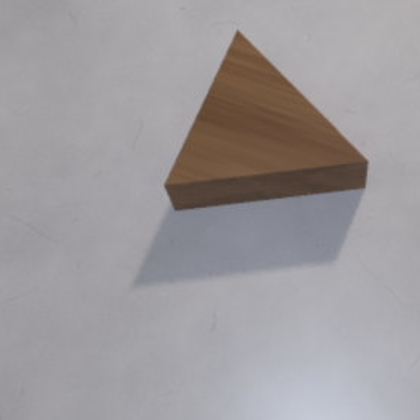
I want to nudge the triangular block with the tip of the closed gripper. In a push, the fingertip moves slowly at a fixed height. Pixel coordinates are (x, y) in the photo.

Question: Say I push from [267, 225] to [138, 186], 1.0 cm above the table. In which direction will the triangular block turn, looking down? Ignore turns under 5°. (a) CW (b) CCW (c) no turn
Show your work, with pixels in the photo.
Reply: In the photo, it goes mostly left.
The center of mass is at [259, 138].
The push's line passes below the center of mass.
Pushing left, below the center of mass, turns it clockwise.
Answer: a
